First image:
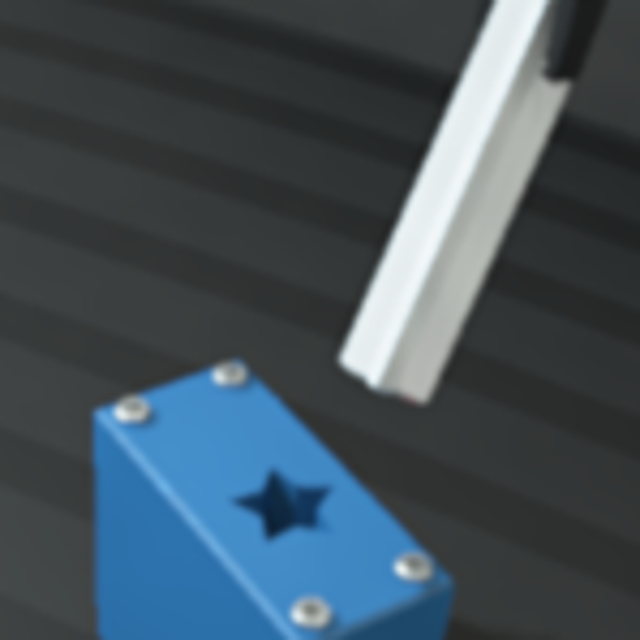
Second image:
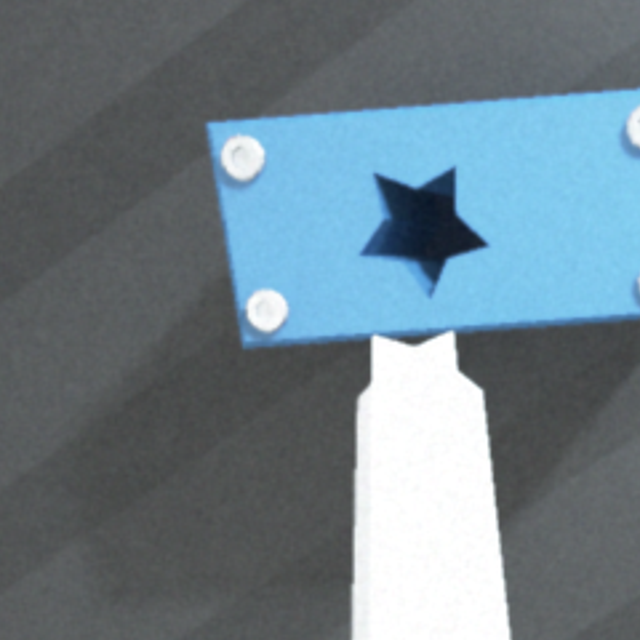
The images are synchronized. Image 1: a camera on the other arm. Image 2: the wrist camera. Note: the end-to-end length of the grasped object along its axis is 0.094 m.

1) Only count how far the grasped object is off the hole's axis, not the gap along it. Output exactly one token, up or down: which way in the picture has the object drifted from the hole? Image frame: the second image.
down

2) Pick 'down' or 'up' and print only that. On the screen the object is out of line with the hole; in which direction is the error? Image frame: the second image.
down

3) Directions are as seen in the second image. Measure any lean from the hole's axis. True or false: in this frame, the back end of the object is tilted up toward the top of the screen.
False

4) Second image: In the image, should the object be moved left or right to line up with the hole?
Left

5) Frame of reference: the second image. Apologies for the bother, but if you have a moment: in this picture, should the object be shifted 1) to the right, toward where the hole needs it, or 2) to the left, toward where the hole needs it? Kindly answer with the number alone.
2

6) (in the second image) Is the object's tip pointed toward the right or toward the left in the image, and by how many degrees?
Toward the left, 11°

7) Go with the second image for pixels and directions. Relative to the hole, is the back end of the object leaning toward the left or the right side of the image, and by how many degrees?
Toward the right side, 11 degrees

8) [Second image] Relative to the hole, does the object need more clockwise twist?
No.
